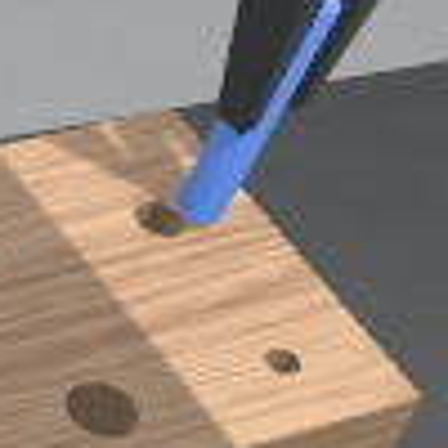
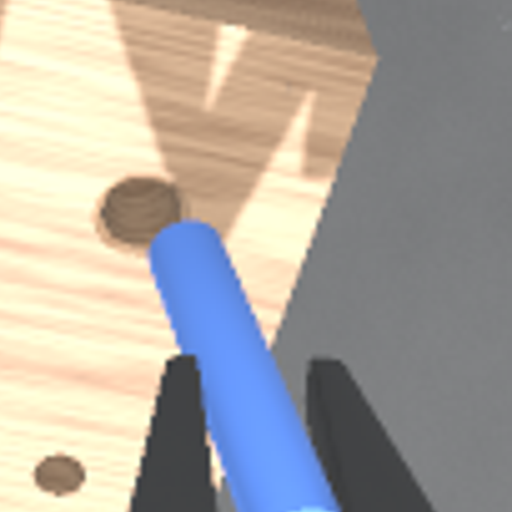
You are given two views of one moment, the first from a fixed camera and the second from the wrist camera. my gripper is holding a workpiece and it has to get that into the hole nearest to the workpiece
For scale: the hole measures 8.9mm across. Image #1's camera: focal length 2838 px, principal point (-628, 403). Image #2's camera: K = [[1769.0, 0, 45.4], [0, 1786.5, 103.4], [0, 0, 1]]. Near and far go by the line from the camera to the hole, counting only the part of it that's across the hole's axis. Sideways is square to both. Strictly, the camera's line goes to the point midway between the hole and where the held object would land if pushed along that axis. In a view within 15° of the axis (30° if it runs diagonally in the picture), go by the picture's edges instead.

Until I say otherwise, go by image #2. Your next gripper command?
Swing the workpiece's rear end 9° left, pivoting on its tip. Shift the workpiece 4.4 mm left and 4.1 mm towards the camera. Then guide it straight in.
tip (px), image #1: (197, 209)
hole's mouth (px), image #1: (161, 215)
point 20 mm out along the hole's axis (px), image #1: (198, 131)
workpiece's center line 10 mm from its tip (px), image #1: (222, 165)
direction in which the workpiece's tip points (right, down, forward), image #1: [-0.24, 0.72, 0.65]
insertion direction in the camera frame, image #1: [-0.11, 0.67, 0.73]
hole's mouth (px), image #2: (141, 216)
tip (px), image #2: (185, 254)
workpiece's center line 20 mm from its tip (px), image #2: (229, 364)
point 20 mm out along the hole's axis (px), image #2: (150, 322)
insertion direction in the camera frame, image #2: [0.00, -0.47, 0.88]
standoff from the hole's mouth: 2.1 mm
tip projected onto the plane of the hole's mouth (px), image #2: (184, 243)
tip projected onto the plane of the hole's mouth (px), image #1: (193, 217)
